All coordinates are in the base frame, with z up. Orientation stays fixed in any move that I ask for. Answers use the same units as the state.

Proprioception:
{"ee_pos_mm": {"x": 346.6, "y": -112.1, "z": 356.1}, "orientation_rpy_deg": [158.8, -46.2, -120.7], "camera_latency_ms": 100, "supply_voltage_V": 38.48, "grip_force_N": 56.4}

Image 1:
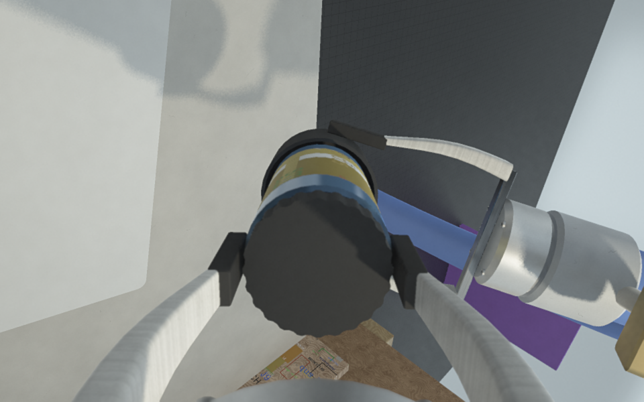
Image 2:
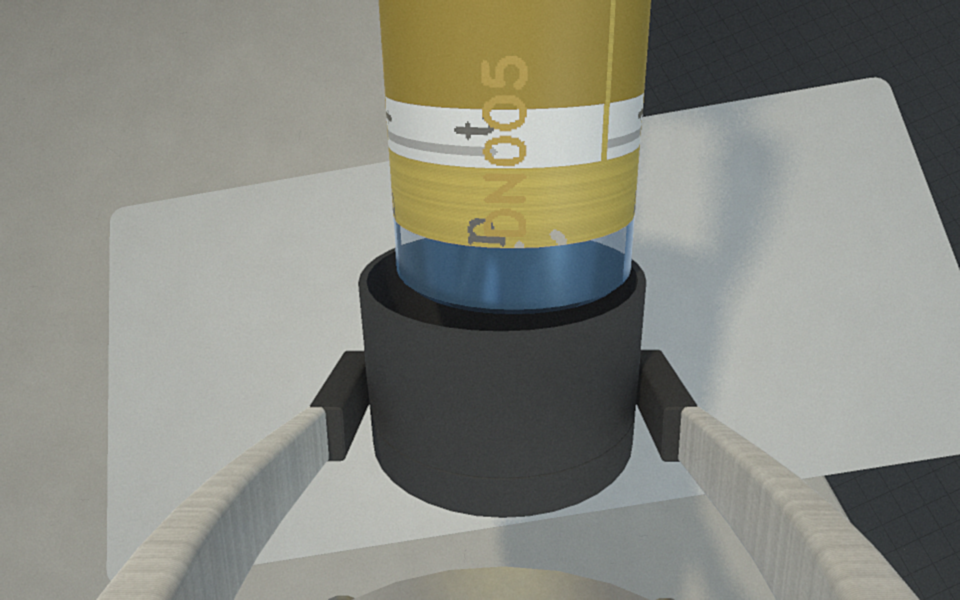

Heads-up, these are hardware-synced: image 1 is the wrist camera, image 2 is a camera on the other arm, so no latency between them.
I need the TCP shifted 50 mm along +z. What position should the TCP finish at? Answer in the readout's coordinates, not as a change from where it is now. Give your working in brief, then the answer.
Now at {"x": 346.6, "y": -112.1, "z": 356.1}
Move by {"x": 0.0, "y": 0.0, "z": 50.0}
x: 346.6 + 0.0 = 346.6
y: -112.1 + 0.0 = -112.1
z: 356.1 + 50.0 = 406.1
Answer: {"x": 346.6, "y": -112.1, "z": 406.1}
